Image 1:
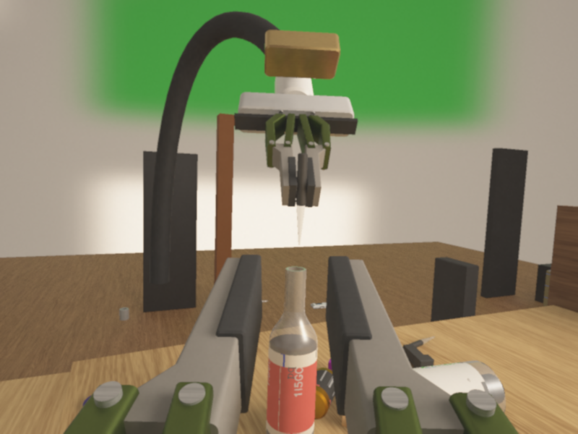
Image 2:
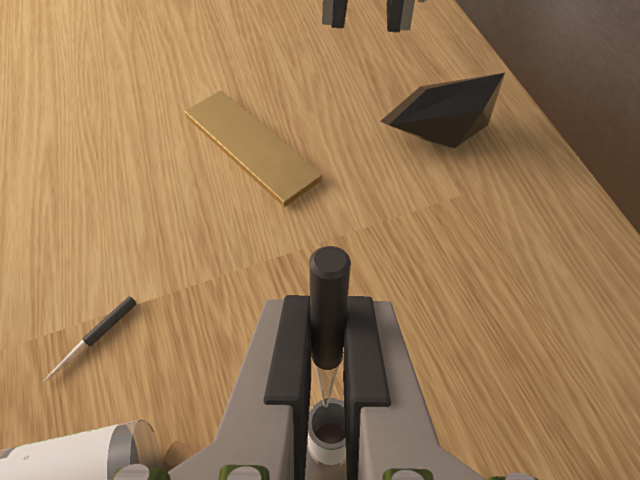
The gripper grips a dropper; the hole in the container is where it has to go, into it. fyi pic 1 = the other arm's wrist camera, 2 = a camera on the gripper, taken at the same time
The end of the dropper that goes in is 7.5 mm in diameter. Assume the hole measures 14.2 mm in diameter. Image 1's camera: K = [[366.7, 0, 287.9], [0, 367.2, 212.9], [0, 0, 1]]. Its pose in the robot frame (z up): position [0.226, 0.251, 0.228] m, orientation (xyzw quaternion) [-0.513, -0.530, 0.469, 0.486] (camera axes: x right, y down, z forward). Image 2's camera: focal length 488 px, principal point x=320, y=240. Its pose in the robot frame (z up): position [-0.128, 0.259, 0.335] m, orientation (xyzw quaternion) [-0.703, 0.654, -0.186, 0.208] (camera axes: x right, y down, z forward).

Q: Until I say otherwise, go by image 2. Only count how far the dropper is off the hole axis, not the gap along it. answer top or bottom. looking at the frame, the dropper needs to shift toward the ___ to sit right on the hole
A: bottom

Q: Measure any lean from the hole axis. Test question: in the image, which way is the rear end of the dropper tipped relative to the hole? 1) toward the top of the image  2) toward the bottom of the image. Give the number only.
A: 1

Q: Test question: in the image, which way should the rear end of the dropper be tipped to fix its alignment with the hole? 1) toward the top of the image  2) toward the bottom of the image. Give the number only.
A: 2

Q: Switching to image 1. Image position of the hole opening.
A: x=295, y=268

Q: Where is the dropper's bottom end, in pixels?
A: x=299, y=244

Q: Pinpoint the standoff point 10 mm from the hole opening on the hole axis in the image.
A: x=296, y=257

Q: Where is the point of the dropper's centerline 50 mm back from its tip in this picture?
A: x=301, y=187

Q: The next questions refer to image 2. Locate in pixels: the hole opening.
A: x=331, y=422

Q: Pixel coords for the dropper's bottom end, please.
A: x=325, y=405

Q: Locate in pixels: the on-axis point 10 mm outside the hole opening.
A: x=331, y=416

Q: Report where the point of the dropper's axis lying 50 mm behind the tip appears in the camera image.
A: x=328, y=329

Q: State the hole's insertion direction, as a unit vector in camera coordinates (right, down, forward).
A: [0.01, 0.54, 0.84]

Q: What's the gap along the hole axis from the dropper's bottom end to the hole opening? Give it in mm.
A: 22 mm

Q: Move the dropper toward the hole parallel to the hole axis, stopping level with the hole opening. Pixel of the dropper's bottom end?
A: x=325, y=420

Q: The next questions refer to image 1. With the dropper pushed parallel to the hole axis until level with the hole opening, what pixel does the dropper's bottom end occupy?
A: x=298, y=269
